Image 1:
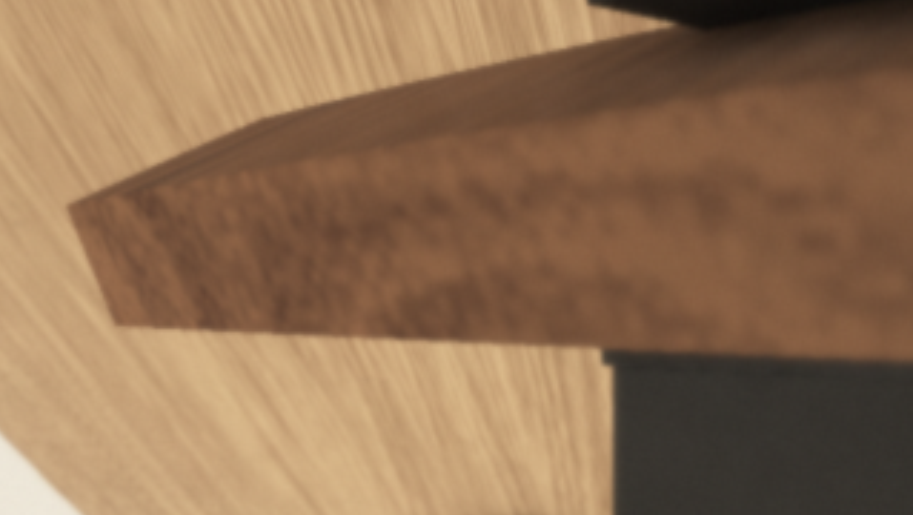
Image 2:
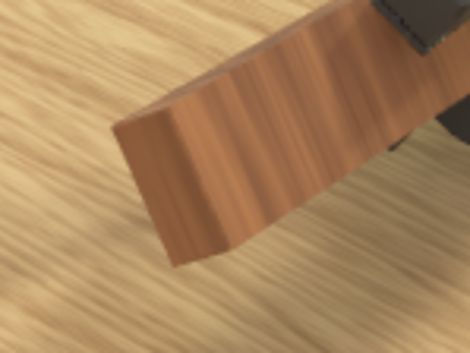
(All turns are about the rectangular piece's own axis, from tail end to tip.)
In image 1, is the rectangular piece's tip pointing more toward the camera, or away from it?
Away

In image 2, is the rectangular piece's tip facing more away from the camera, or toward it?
Toward

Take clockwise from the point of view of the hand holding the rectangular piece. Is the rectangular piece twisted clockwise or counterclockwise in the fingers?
Counterclockwise

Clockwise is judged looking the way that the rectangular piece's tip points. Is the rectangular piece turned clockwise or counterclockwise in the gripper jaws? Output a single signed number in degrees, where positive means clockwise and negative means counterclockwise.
-23

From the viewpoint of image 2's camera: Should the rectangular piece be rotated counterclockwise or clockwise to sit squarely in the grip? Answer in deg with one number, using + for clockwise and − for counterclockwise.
-23

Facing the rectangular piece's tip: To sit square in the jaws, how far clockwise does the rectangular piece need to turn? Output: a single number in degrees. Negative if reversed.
-23
